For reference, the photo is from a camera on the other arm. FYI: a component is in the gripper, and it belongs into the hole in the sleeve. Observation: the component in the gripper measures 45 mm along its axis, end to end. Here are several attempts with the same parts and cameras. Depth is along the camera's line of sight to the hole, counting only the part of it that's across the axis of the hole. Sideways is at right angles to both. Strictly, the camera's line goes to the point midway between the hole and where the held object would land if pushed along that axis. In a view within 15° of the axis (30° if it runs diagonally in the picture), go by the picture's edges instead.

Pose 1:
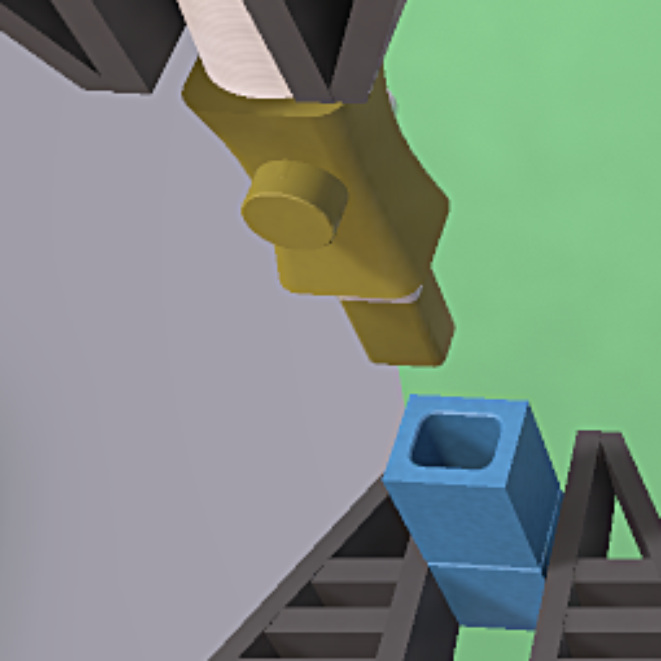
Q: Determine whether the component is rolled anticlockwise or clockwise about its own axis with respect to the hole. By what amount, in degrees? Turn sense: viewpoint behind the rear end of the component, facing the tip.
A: 0 deg
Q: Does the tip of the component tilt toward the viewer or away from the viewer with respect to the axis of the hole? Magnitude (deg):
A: 0 deg
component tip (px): [413, 344]
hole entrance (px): [456, 440]
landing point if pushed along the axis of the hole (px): [456, 440]

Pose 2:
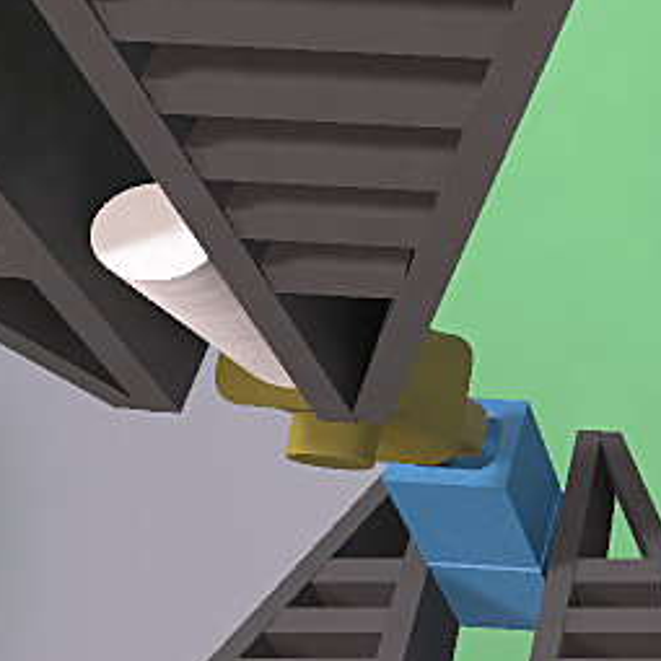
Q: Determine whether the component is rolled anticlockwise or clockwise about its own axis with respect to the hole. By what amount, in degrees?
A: 0 deg
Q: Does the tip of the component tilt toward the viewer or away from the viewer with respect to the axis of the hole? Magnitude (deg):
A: away, 18 deg
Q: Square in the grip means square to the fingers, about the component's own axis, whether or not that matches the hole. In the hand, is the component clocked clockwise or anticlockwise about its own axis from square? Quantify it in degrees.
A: 0 deg
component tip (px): [449, 431]
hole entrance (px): [456, 440]
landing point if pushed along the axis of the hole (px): [454, 442]

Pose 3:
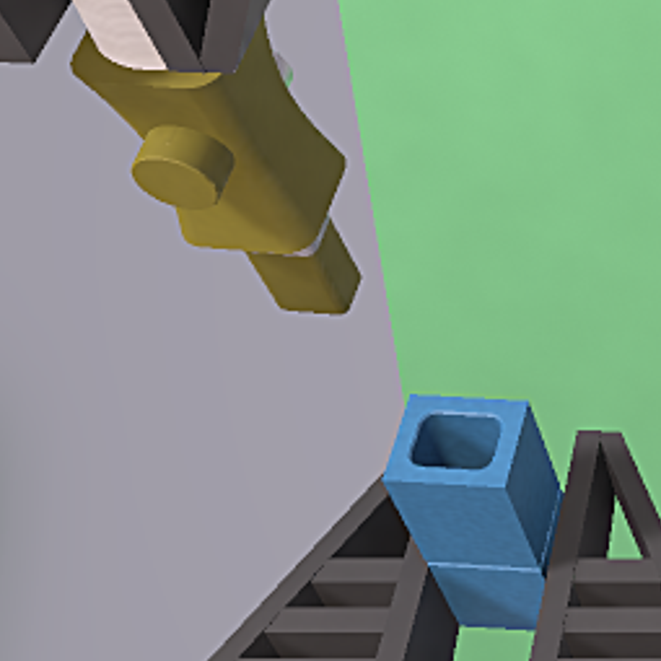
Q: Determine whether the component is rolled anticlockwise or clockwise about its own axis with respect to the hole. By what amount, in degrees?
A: clockwise, 2 deg
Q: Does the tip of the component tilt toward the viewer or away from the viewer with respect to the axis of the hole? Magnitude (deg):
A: away, 2 deg
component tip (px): [321, 292]
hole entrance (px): [456, 440]
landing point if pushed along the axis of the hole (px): [356, 363]

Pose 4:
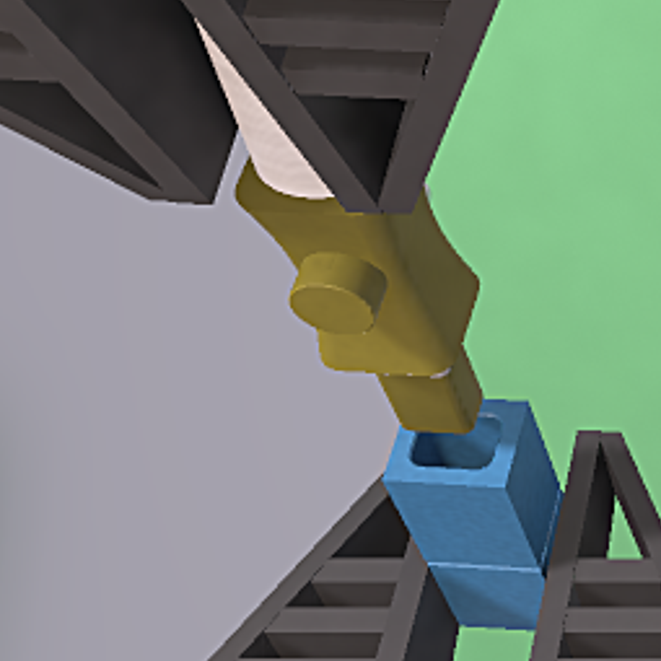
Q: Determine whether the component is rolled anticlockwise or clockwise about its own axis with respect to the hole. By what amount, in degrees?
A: 0 deg
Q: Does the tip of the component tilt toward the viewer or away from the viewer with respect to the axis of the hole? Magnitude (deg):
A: 0 deg
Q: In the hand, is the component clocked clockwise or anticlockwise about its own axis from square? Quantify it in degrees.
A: 0 deg
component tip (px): [443, 411]
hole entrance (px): [456, 440]
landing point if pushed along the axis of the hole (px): [456, 439]

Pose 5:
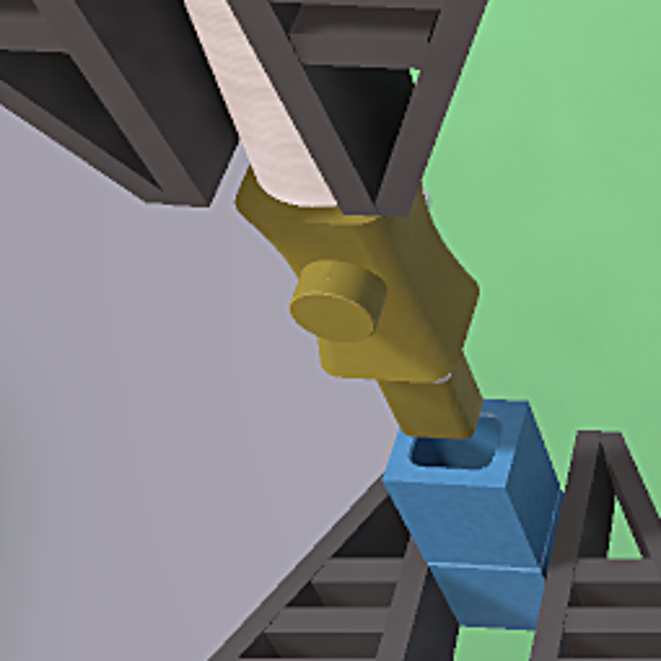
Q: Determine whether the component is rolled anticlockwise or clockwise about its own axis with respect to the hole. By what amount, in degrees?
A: 0 deg
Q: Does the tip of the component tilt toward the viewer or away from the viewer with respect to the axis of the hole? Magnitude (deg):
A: 0 deg
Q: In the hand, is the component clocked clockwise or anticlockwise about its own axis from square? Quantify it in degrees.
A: 0 deg
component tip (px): [443, 416]
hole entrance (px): [456, 440]
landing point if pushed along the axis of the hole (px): [453, 439]

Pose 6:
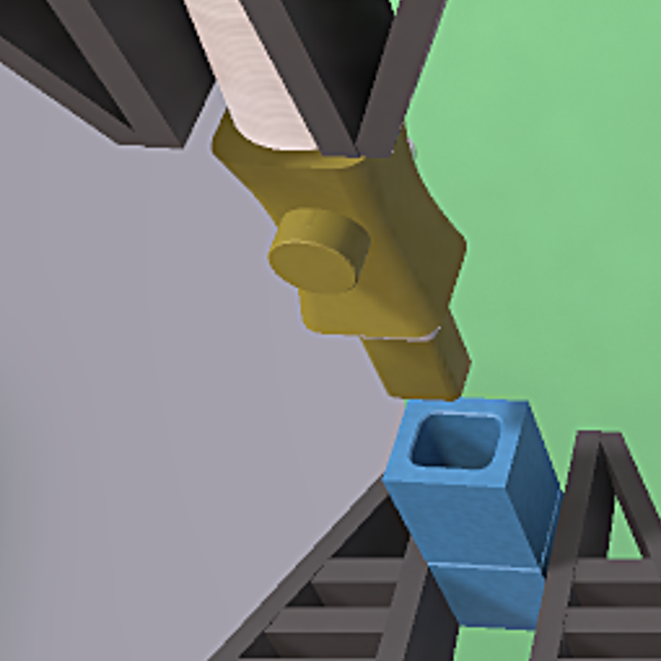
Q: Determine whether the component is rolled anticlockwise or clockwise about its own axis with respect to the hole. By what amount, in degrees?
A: 0 deg
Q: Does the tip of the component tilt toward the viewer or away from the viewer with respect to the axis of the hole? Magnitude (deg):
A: 0 deg
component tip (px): [430, 378]
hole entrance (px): [456, 440]
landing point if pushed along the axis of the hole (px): [457, 438]

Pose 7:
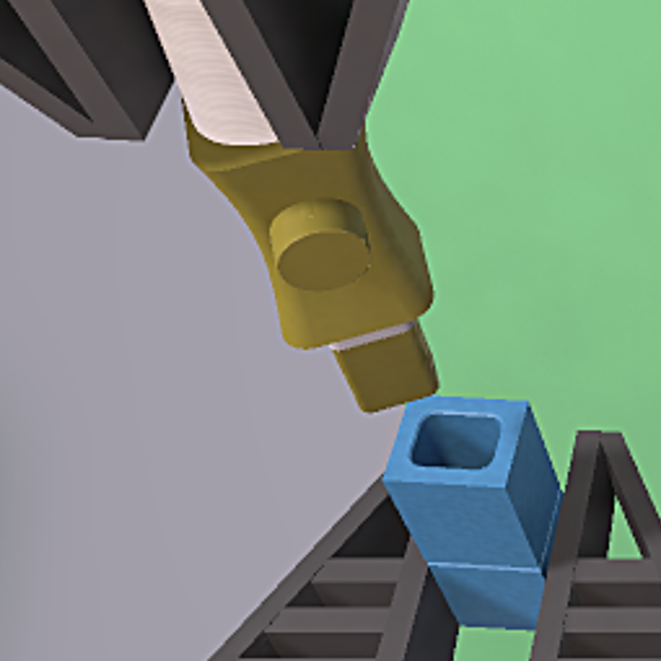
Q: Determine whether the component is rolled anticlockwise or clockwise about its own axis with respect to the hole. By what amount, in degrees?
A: anticlockwise, 25 deg
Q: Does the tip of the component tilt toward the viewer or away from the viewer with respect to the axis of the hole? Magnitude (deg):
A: 0 deg
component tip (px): [397, 383]
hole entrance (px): [456, 440]
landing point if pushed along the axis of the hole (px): [436, 464]

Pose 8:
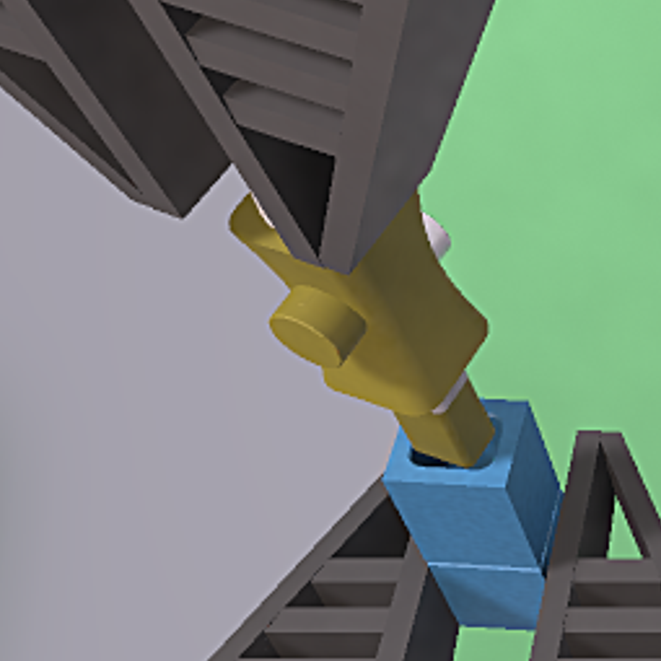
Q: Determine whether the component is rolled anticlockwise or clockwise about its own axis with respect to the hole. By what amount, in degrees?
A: clockwise, 18 deg
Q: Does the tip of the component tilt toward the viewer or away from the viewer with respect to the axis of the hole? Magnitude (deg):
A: toward, 1 deg
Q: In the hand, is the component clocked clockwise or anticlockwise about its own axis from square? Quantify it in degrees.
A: 0 deg
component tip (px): [455, 439]
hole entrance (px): [456, 440]
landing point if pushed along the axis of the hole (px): [455, 441]
